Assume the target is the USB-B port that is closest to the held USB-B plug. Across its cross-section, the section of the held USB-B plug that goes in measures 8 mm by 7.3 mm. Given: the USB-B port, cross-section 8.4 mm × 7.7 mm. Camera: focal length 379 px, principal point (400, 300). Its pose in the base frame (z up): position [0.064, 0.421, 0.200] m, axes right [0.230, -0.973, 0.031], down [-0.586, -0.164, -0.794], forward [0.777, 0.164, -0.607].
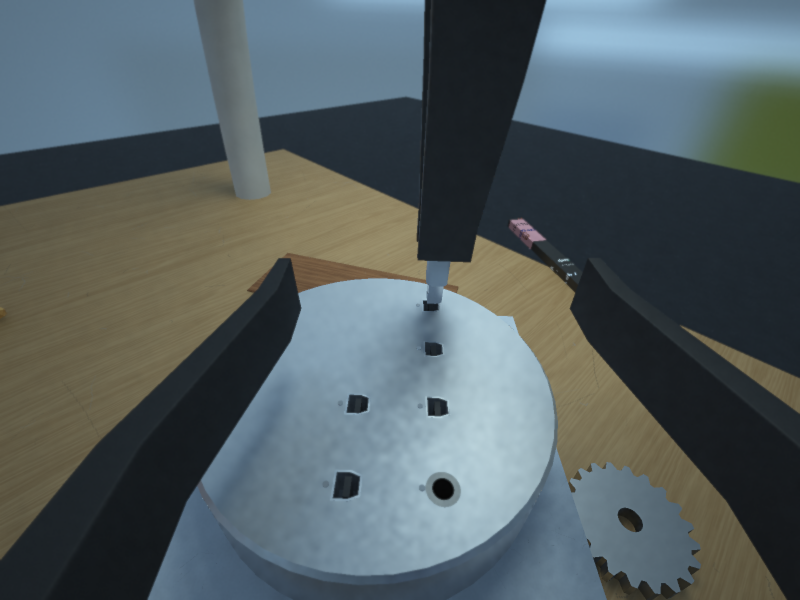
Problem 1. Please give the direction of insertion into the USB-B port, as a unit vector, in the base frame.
[0.00, 0.00, -1.00]

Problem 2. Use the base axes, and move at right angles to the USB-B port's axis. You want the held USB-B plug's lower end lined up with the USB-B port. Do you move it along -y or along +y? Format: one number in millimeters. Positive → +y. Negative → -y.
0.9

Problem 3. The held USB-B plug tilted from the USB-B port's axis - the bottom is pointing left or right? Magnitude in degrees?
1° left

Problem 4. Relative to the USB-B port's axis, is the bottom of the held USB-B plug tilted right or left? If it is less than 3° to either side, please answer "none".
none

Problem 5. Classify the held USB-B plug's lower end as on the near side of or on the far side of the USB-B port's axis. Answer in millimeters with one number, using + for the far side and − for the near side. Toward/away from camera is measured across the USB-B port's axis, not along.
2.3

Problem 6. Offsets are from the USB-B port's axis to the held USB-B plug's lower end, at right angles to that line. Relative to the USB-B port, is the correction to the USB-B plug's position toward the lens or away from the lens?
Toward the lens
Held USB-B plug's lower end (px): (433, 299)
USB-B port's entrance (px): (430, 305)
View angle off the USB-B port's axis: 52°
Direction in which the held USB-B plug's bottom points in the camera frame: [-0.04, 0.78, 0.63]
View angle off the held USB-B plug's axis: 52°
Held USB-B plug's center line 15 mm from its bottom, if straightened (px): (436, 274)
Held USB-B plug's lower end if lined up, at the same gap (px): (431, 301)
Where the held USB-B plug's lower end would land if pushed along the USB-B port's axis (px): (433, 303)
